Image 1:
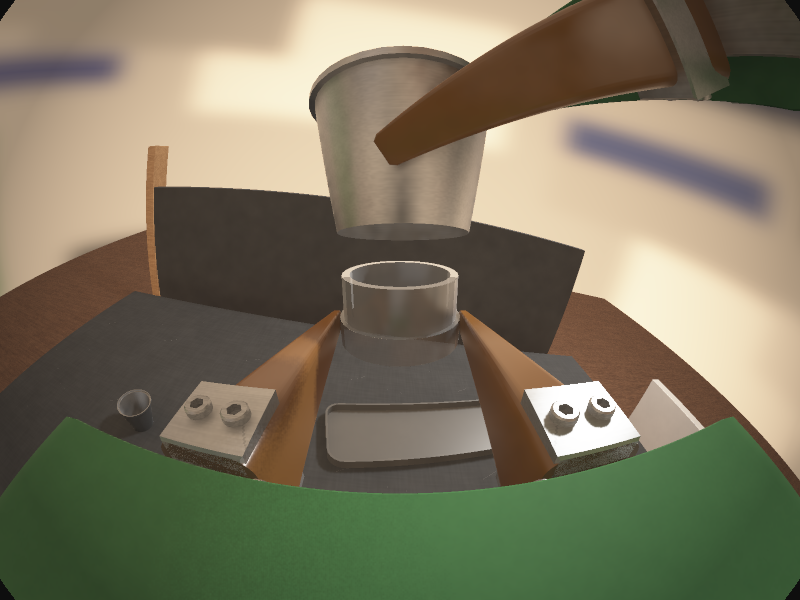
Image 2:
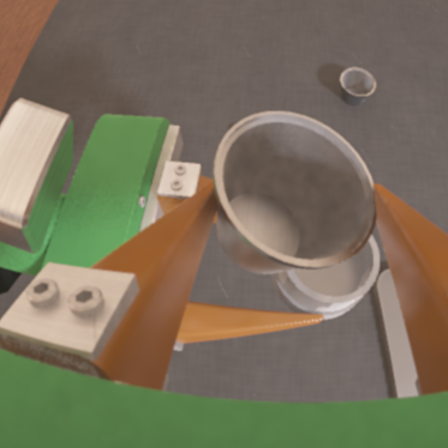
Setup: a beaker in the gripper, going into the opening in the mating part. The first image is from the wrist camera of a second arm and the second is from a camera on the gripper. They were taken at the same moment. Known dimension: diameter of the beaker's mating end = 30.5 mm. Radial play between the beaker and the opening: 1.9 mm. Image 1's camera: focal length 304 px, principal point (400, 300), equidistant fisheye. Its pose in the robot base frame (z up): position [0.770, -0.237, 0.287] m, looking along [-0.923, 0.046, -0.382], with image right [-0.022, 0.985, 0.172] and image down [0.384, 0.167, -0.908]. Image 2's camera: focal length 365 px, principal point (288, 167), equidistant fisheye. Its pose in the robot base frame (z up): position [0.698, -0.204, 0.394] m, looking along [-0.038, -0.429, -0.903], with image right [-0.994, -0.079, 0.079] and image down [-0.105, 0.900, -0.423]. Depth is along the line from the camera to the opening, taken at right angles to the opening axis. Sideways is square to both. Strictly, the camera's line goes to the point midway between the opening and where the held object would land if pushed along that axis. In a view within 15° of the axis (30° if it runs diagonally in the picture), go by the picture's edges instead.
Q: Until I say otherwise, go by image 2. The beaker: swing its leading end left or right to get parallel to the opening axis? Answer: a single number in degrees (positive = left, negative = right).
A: -13
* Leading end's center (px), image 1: (403, 233)
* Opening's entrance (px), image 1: (400, 272)
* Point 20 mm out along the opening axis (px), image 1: (400, 213)
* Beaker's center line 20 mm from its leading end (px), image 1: (402, 153)
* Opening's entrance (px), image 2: (332, 254)
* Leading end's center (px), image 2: (260, 230)
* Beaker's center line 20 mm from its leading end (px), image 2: (282, 205)
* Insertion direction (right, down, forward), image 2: [-0.15, 0.57, 0.81]
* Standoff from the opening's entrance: 16.7 mm
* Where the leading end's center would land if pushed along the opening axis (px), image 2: (256, 249)
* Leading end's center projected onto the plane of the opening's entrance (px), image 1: (402, 301)
